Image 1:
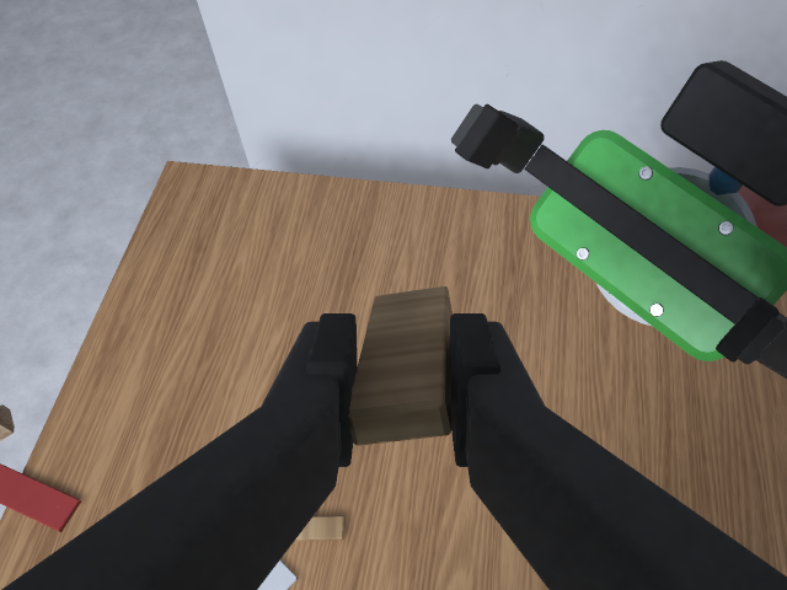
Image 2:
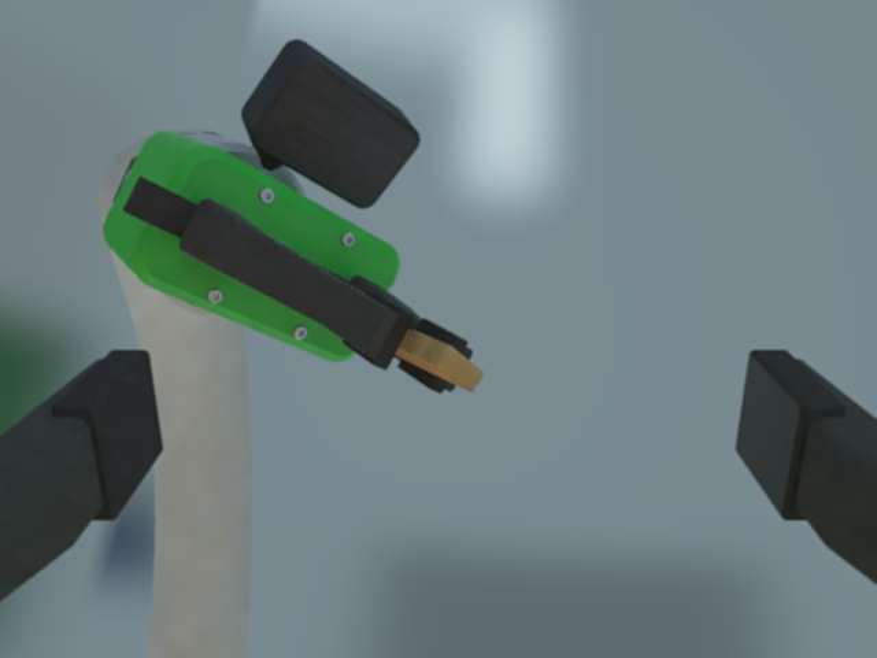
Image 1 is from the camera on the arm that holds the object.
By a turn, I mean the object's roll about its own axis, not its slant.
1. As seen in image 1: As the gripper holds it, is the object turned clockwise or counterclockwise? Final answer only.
Counterclockwise
